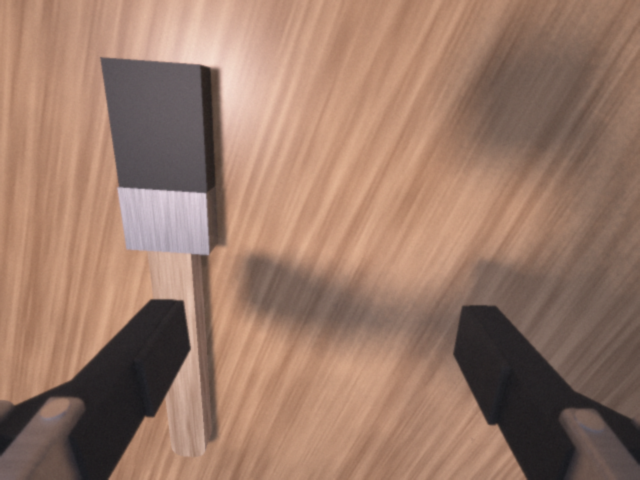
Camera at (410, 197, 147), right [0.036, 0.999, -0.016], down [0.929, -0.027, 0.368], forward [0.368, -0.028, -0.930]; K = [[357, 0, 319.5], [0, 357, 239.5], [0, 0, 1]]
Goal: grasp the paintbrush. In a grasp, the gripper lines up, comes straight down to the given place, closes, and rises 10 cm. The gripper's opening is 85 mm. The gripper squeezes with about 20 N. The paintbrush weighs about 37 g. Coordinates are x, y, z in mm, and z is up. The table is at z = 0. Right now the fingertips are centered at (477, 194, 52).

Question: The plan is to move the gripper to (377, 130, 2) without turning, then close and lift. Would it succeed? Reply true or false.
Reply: false
